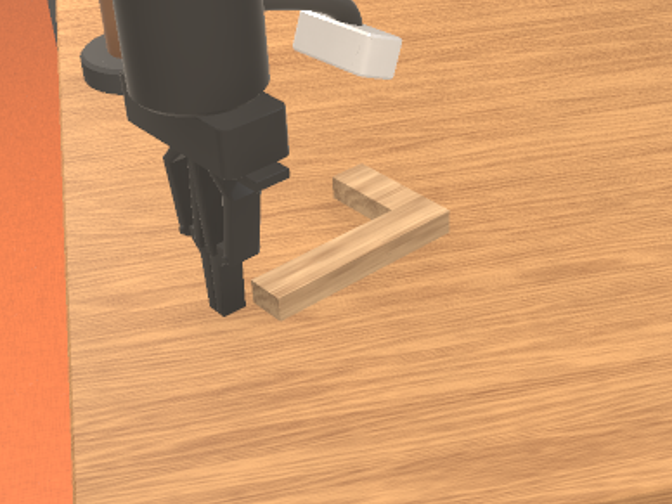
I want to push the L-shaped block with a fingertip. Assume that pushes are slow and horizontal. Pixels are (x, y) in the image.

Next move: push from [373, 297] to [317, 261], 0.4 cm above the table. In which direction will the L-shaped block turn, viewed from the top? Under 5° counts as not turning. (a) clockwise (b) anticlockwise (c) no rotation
a
